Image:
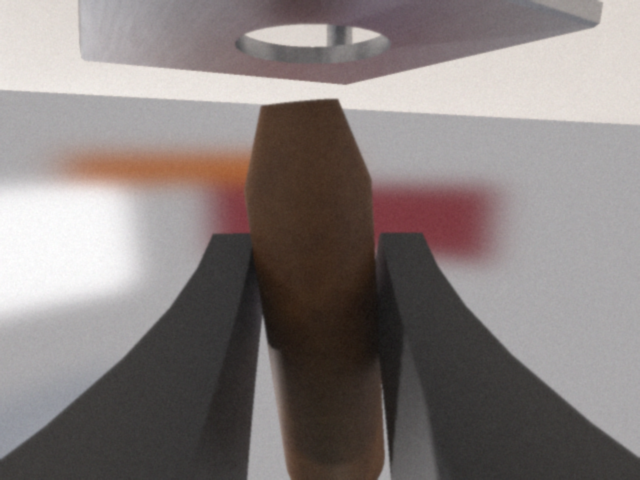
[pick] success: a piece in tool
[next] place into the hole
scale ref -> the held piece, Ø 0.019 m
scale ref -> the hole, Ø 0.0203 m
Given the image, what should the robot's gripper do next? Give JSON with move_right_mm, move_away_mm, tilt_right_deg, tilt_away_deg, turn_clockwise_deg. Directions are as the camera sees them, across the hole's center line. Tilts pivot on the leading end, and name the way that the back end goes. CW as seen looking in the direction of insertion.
{"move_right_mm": 1.9, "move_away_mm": -1.8, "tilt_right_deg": -5, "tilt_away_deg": -4, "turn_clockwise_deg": 0}
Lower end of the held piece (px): (299, 102)
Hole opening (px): (313, 47)
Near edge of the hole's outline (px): (314, 24)
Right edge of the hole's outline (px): (389, 48)
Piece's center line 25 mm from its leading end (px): (316, 266)
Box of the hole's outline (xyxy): [235, 24, 390, 63]
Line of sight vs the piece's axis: 87.8°
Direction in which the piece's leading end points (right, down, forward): [-0.09, -0.95, -0.31]
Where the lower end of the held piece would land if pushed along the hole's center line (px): (298, 51)
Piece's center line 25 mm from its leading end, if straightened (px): (302, 271)
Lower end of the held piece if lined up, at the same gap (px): (313, 101)
